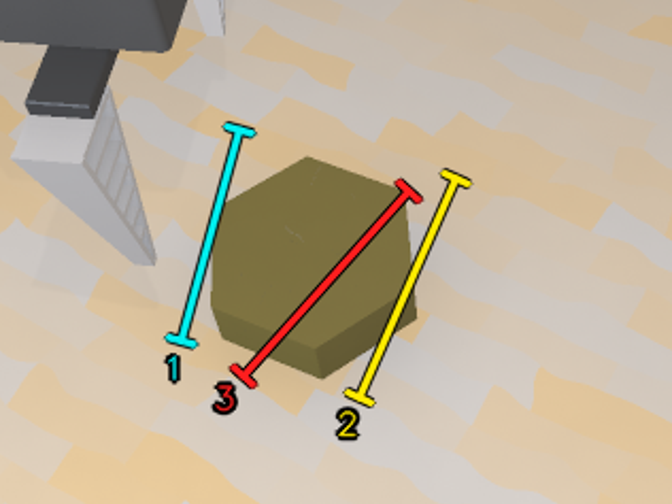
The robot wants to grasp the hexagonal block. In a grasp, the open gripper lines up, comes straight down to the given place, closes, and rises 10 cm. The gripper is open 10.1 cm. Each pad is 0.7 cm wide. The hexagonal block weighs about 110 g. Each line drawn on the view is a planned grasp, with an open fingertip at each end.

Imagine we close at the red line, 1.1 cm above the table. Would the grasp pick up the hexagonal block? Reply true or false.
true
